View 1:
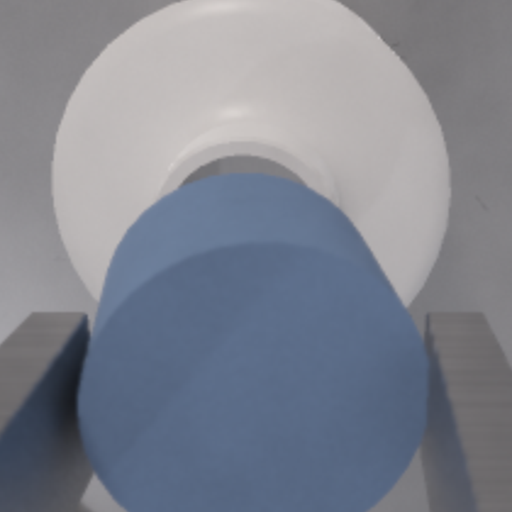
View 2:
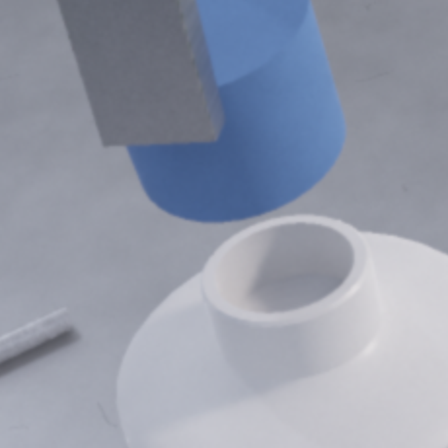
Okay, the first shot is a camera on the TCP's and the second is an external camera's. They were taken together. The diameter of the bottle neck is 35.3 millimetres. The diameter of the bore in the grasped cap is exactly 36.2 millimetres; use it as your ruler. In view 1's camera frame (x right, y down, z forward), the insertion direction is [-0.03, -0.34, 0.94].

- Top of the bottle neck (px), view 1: (245, 232)
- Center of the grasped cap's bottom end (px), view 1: (244, 305)
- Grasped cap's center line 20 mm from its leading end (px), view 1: (253, 366)
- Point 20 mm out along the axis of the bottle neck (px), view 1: (236, 270)
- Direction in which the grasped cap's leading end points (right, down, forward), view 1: [-0.17, -0.35, 0.92]
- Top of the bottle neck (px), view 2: (284, 266)
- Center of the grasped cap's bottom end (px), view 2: (241, 147)
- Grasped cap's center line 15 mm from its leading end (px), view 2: (220, 88)
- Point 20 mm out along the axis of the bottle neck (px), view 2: (263, 186)
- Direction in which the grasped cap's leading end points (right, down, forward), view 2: [0.27, 0.76, 0.59]
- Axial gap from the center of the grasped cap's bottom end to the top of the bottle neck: 0.0307 m
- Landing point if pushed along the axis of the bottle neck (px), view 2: (273, 272)
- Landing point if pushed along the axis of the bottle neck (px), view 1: (256, 241)
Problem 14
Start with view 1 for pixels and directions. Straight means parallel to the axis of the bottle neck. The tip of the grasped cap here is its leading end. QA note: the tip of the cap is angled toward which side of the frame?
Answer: Left
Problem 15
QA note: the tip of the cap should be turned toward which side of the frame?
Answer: Right
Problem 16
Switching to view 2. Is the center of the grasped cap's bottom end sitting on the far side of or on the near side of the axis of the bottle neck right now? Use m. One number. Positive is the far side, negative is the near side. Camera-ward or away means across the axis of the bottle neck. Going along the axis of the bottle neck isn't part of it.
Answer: -0.0012
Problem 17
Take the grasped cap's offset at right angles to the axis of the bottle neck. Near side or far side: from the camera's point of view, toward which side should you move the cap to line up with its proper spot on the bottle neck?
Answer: Far side
